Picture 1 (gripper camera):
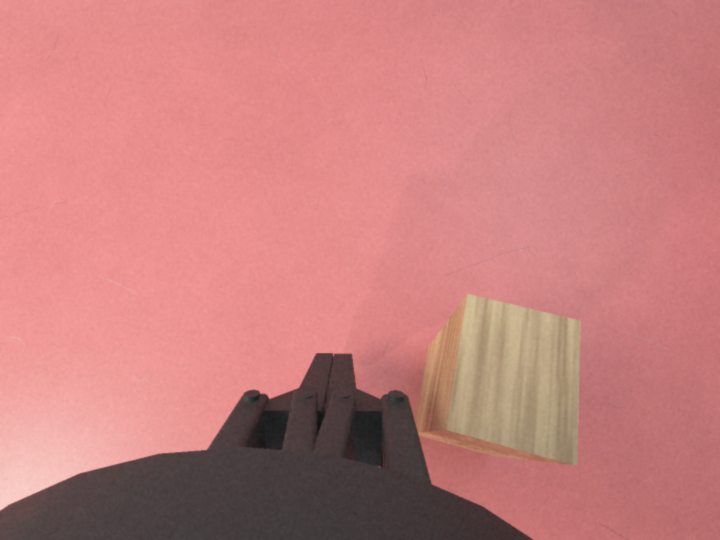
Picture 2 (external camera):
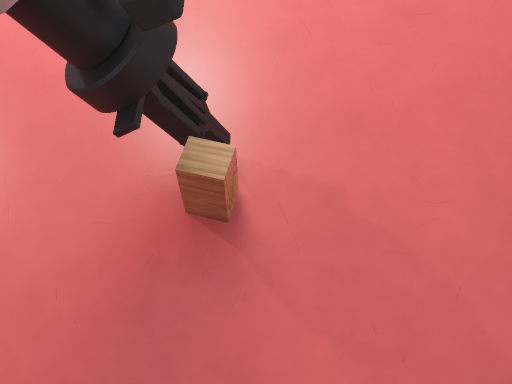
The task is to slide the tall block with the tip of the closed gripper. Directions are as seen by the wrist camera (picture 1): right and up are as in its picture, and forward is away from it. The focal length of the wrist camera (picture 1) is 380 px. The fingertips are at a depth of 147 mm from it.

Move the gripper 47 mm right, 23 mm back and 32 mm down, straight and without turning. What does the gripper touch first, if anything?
The tall block
